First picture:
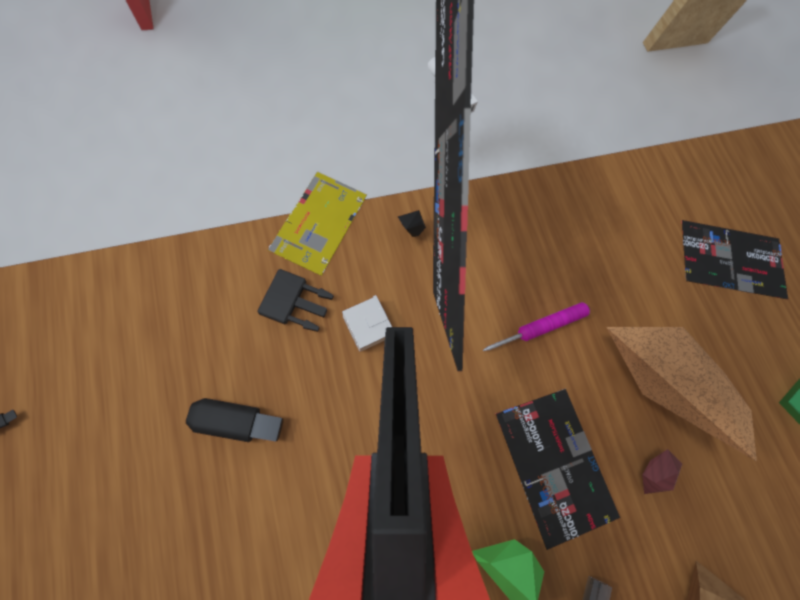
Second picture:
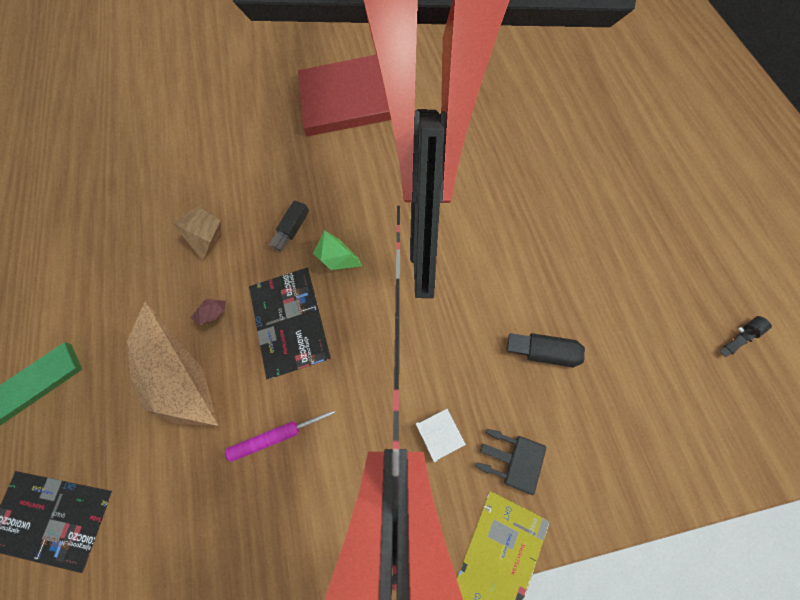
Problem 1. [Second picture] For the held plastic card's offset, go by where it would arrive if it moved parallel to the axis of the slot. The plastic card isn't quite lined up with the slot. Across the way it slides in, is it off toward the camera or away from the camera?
away
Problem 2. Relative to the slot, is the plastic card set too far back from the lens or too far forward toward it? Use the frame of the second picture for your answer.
Too far back from the lens, 17.0 mm.
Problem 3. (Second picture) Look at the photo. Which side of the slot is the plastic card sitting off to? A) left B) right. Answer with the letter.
A
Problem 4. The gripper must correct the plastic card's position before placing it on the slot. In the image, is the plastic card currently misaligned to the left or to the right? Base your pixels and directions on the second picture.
To the left
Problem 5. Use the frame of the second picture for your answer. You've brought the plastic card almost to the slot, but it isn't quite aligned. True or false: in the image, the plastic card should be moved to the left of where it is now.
False
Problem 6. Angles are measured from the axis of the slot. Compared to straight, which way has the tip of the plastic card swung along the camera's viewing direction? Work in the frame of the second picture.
Toward the camera
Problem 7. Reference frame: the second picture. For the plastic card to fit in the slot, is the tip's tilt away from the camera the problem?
No
